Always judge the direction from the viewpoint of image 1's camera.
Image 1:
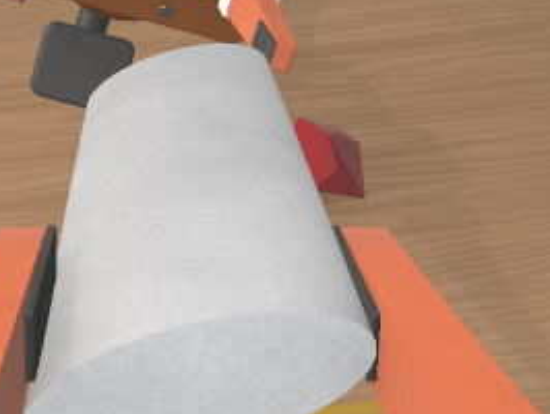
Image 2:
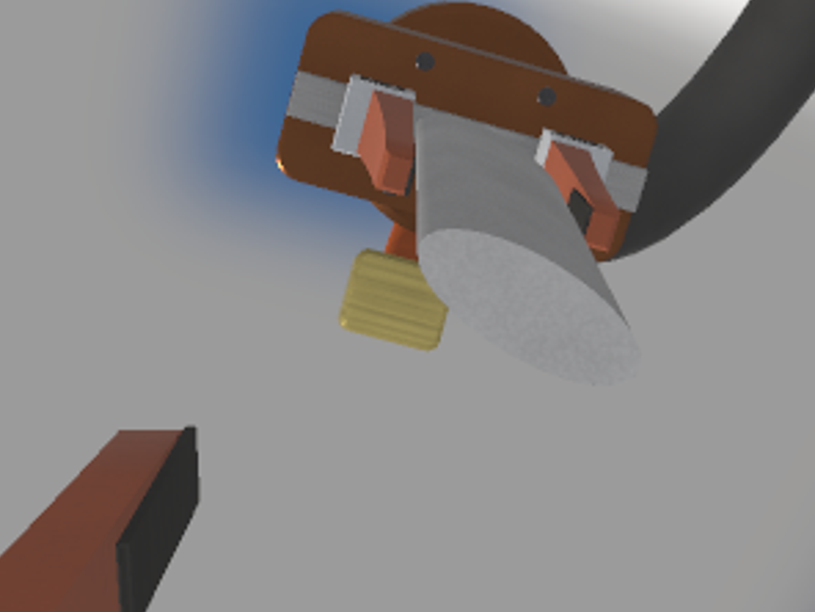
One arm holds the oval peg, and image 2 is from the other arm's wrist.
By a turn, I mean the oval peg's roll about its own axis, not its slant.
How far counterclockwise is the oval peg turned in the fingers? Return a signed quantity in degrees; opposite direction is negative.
17
